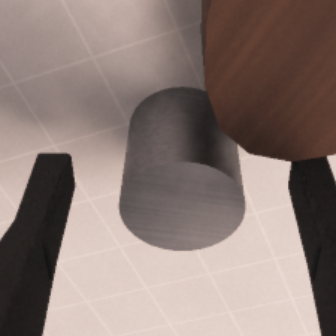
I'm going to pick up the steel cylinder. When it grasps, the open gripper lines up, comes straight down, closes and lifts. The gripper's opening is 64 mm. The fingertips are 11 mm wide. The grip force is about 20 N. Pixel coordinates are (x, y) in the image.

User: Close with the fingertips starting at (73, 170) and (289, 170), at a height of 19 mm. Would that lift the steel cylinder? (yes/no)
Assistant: yes
